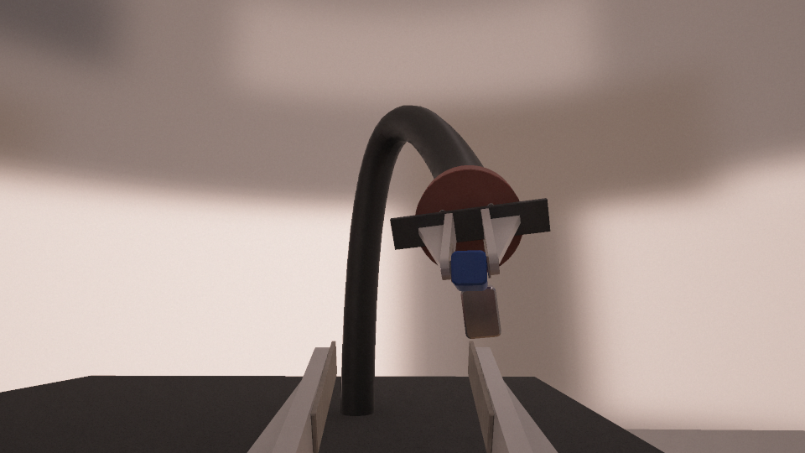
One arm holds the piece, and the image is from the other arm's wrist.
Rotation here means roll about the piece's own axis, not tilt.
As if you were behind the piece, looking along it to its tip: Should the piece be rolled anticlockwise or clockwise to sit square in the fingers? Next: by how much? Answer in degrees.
clockwise, 4.6 degrees
